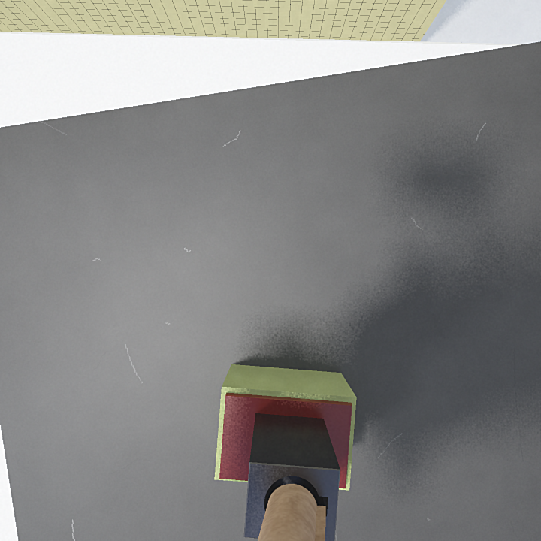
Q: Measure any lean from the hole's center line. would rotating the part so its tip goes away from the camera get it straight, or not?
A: no
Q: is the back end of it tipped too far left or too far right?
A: left
